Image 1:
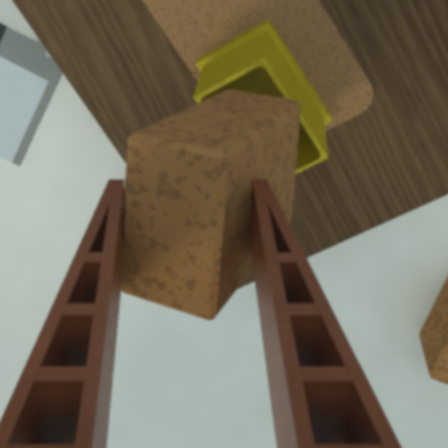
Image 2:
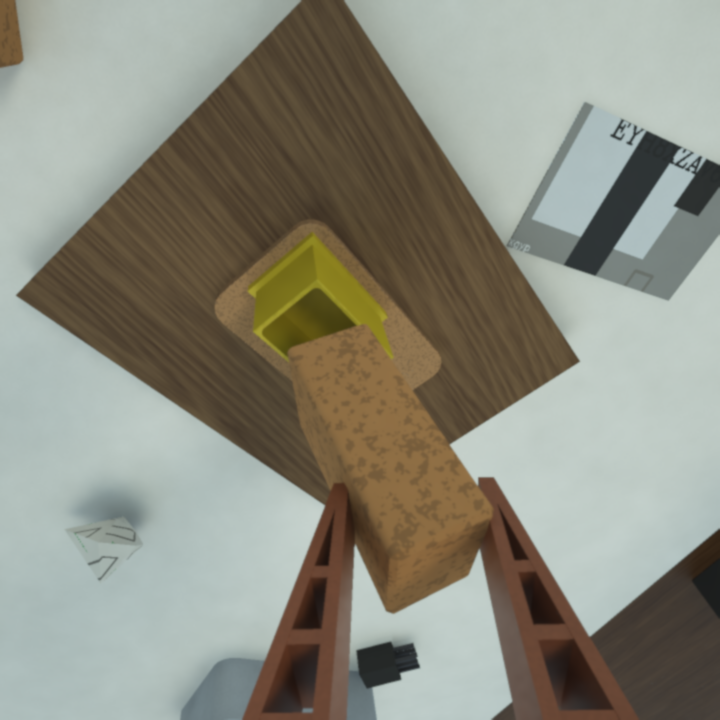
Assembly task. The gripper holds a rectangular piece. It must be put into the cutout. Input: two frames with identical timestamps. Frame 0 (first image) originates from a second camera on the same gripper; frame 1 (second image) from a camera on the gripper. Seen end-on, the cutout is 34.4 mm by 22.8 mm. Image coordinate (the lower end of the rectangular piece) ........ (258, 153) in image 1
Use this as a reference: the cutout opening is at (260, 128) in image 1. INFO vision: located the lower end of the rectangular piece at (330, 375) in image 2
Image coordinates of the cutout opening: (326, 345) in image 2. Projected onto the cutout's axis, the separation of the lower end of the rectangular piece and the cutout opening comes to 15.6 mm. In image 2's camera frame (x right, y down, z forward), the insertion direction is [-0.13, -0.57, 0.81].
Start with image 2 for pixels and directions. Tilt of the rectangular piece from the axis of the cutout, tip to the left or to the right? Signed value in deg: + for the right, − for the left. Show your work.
Tip at (330, 375)
50 mm back along its center line: (418, 533)
If it were straight, that would be at (352, 525)
The difference has a component of 66.9 px to the right
At about 4.8 px/mm, that's 66.9 / 4.8 = 13.9 mm
Its rear end leans asin(13.9 / 50) = 16° that way, so its tip points to the left
=> -16

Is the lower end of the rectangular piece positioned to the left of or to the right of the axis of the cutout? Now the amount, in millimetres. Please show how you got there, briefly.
Tip at (330, 375), cutout at (326, 345)
Gap along the axis ≈ 15.6 mm
Pushed straight in, it lands at (326, 345)
Its miss has a component of 0.1 px to the right
Scale that way ≈ 3.28 px/mm
Offset = 0.1 / 3.28 = 0.0 mm
=> 0.0 mm

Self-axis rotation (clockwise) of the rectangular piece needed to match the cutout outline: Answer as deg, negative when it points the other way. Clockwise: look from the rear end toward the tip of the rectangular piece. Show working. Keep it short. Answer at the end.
Across its tip, its midline runs from (296, 387) to (363, 364)
Matched to the cutout, that would run from (304, 398) to (357, 352)
So it's rolled about 34° clockwise
=> -34

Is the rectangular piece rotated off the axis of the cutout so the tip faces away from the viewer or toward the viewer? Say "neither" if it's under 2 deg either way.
toward
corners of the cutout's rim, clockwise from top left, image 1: (198, 99), (262, 64), (323, 157), (258, 188)
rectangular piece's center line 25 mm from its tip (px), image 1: (226, 179)
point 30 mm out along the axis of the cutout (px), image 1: (256, 181)
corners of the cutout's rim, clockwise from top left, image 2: (258, 332), (317, 285), (388, 358), (334, 397)
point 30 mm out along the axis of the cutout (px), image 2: (335, 409)
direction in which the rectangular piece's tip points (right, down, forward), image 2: [-0.42, -0.66, 0.62]
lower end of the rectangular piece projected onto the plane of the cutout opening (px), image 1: (260, 128)

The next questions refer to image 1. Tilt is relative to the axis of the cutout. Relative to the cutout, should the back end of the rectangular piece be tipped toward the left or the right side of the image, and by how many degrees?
Toward the right side, 17 degrees

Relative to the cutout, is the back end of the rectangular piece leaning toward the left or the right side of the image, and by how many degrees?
Toward the left side, 17 degrees

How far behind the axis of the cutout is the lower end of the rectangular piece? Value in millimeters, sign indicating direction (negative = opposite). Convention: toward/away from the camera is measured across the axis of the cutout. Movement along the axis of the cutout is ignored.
0.0
